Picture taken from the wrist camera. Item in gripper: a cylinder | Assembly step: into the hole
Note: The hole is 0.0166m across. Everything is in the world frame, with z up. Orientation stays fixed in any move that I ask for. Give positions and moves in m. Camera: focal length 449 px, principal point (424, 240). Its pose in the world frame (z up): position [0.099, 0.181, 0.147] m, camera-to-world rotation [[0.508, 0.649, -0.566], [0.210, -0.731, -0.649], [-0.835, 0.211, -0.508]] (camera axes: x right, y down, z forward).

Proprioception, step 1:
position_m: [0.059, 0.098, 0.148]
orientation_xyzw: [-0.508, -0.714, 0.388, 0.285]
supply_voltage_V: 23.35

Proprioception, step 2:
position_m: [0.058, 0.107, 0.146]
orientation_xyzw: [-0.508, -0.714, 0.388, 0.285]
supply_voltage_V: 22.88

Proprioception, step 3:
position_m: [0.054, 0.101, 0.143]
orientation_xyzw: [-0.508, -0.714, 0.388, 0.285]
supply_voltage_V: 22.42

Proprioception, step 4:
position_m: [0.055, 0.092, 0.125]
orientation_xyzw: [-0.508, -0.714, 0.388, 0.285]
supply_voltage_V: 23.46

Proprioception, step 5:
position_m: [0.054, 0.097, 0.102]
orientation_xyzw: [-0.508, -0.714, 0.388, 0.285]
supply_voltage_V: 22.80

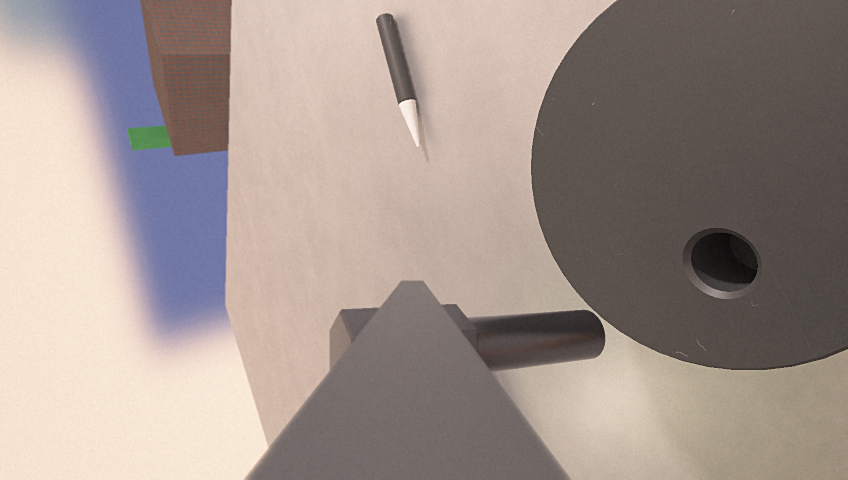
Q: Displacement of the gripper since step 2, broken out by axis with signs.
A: [-0.004, -0.010, -0.044]

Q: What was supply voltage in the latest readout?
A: 22.80 V

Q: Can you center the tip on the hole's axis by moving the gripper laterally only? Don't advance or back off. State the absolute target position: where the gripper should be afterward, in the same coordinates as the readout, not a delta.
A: [0.060, 0.120, 0.102]
